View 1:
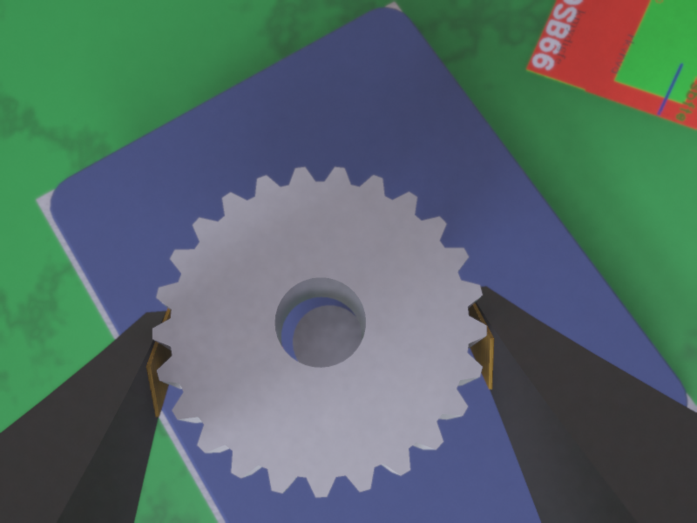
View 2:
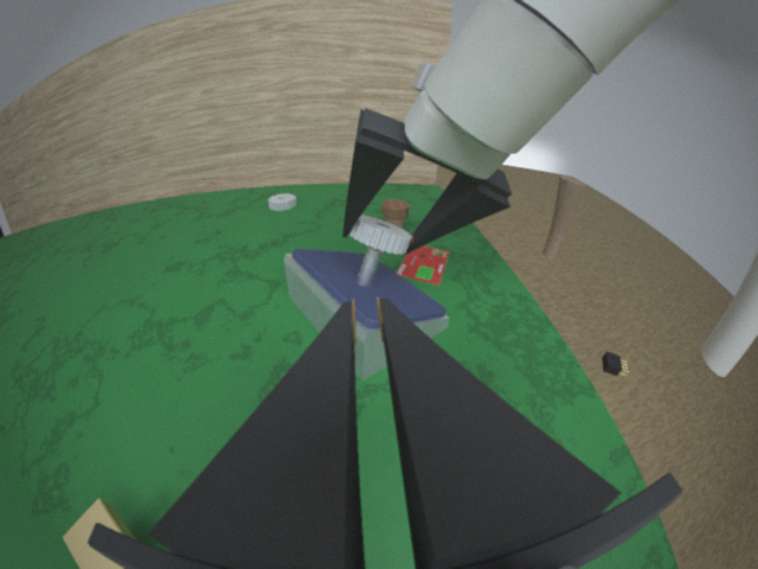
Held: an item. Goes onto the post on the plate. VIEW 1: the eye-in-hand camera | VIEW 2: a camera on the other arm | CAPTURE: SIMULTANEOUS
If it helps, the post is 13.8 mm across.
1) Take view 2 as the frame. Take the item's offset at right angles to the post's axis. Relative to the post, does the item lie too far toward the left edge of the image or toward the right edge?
It lies too far toward the left edge.
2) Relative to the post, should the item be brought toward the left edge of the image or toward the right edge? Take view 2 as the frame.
It should be brought toward the right edge.
